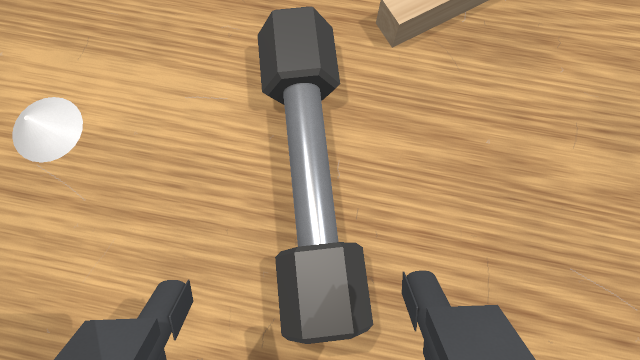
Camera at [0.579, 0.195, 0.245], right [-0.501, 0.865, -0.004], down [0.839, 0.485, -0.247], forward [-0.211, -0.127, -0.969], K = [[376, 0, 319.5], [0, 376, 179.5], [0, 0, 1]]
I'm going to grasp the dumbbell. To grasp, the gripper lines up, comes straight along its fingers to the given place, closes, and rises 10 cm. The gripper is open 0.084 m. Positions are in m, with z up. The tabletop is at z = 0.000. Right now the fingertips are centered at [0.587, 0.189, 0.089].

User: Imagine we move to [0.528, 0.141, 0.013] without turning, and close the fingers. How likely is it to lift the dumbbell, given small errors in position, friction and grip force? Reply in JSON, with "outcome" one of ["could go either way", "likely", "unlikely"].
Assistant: {"outcome": "likely"}

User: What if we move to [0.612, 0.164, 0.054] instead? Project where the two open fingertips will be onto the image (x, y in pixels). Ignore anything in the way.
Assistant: [144, 306] and [318, 300]

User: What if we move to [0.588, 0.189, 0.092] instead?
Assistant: [188, 293] and [402, 285]

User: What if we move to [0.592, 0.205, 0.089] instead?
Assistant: [218, 323] and [433, 315]
